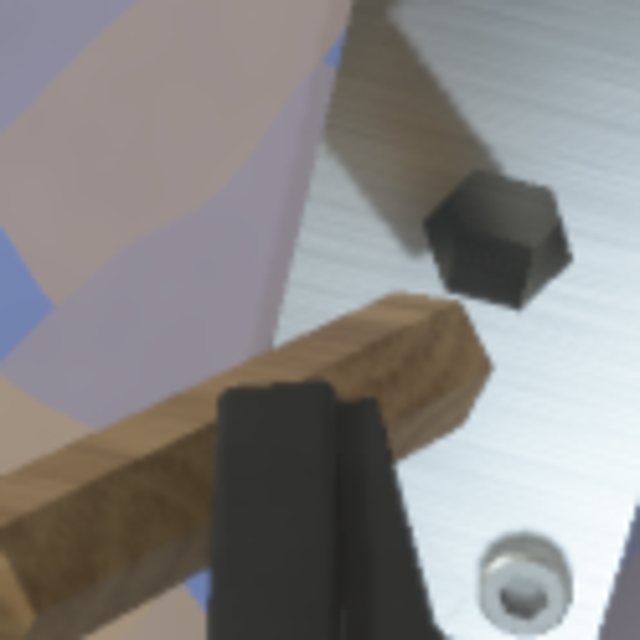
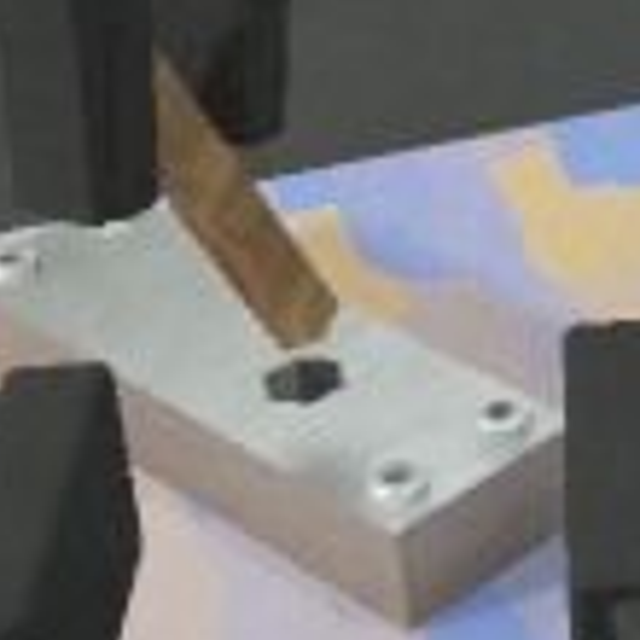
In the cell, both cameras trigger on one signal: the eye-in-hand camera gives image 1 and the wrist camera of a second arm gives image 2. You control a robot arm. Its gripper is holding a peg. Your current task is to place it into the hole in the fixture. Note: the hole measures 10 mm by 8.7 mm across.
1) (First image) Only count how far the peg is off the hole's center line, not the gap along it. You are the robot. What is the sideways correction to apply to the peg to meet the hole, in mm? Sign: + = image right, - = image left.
+2 mm
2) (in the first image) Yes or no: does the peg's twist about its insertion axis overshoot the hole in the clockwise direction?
No
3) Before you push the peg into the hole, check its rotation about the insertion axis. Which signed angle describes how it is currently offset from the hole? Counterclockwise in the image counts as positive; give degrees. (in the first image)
+17°
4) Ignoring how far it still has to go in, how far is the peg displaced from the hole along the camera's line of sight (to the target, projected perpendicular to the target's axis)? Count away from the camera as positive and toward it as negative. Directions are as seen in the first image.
+4 mm
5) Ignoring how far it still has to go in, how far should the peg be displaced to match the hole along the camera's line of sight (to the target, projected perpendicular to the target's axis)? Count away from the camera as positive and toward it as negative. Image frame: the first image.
-4 mm
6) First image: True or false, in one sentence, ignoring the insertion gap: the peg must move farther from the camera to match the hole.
False, it must not move farther from the camera.
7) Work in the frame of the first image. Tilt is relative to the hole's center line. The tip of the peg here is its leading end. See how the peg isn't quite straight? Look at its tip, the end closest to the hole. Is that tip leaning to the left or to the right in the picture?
Right
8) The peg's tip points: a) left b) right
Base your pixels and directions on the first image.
b
